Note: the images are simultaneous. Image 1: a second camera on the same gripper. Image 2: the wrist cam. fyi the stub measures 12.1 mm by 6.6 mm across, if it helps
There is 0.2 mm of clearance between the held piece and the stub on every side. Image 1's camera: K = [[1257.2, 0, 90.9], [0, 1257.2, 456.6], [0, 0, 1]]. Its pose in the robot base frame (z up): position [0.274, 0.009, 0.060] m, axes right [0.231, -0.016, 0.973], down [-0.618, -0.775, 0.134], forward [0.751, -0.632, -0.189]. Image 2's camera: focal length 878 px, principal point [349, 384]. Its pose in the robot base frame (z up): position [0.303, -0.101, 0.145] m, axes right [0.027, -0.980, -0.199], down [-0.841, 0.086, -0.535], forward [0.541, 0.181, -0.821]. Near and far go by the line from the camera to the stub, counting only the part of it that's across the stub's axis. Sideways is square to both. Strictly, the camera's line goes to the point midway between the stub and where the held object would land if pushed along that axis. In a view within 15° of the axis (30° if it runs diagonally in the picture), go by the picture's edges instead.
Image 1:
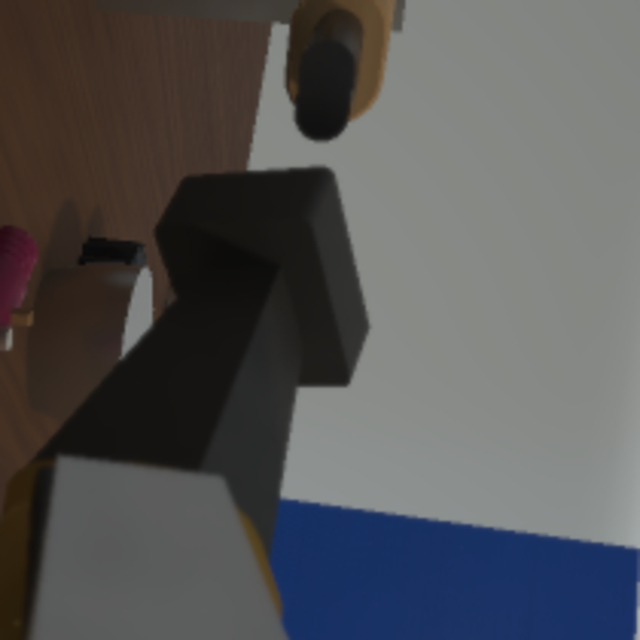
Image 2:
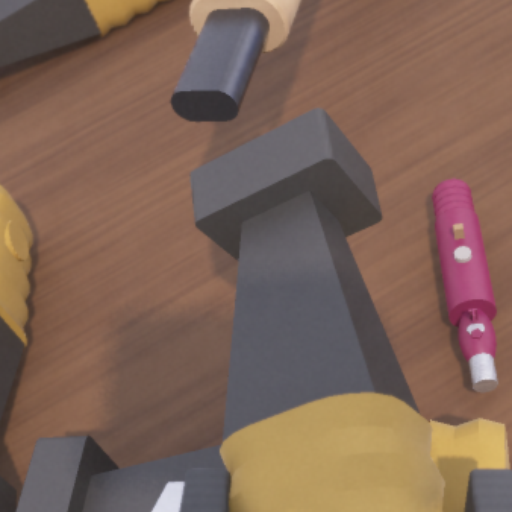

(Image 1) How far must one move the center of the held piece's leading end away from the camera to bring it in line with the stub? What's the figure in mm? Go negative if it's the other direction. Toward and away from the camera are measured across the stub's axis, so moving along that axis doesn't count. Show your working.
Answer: Image 1: leading end at [277, 255], stub at [324, 91]
Image 2: leading end at [282, 171], stub at [204, 106]
Let g be the gap along the axis, d the offset away from image 1's camera, and s the offset to the right in image 1
s ≈ 0.6 mm
In image 1 it looks 19.1 mm out along the axis: 0.22 g + 0.97 d - 0.01 s = 19.1
In image 2 it looks 3.9 mm out along the axis: 0.72 g - 0.29 d - 0.63 s = 3.9
Solving: g = 12.7 mm, d = 16.8 mm
Answer: -16.8
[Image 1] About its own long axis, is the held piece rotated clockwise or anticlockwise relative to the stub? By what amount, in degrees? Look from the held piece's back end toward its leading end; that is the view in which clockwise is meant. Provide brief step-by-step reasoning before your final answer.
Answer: Across its leading end, its midline runs from [205, 258] to [354, 252]
Matched to the stub, that would run from [202, 241] to [355, 269]
So it's rolled about 15° anticlockwise
Answer: anticlockwise, 15°
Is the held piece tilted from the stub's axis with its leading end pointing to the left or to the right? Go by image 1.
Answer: right
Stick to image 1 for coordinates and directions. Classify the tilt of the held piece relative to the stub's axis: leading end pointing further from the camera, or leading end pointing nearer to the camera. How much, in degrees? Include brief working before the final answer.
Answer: Leading end at [277, 255]
30 mm back along its center line: [198, 432]
If it were straight, that would be at [245, 357]
The difference has a component of 94.8 px further from the camera
At about 8.83 px/mm, that's 94.8 / 8.83 = 10.7 mm
Its back end leans asin(10.7 / 30) = 21° that way, so its leading end points nearer to the camera
Answer: nearer, 21°
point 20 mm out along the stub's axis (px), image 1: [310, 133]
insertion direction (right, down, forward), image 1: [0.23, -0.47, 0.85]
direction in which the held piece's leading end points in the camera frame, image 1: [0.36, -0.71, 0.60]
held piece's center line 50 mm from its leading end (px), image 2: [331, 462]
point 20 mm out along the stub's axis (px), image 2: [168, 193]
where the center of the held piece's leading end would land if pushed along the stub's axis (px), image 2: [300, 117]
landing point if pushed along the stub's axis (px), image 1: [287, 222]
